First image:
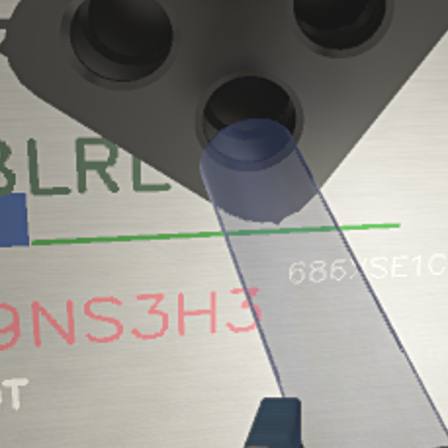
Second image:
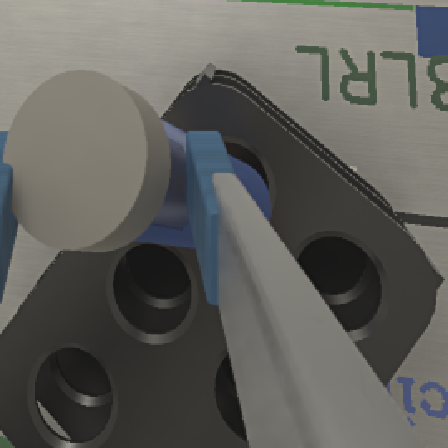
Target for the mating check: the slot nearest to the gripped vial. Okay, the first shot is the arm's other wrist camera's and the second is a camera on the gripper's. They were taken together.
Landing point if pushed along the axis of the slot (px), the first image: (245,124)
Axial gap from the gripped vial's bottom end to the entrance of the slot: 21.5 mm
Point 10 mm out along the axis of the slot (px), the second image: (228,195)
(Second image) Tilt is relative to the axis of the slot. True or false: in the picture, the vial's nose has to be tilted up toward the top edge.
True
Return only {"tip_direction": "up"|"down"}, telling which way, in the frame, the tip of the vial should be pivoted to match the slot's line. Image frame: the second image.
{"tip_direction": "up"}
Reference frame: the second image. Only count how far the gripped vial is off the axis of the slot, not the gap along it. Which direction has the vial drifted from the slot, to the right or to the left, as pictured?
It has drifted to the right.
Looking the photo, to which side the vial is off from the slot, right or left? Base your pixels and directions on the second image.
Right
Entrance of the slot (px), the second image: (228,185)
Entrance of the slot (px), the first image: (249,121)
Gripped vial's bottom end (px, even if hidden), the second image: (231,204)
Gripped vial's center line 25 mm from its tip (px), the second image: (204,196)
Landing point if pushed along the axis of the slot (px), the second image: (232,183)
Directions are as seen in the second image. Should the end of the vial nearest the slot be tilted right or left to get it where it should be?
left
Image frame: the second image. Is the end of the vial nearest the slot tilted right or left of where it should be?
right
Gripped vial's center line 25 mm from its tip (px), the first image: (278,225)
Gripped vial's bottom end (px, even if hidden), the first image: (246,154)
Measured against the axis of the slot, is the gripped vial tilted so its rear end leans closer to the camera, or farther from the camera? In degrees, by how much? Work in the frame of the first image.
19° farther
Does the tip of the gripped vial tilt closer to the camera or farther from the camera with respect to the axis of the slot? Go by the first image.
Closer
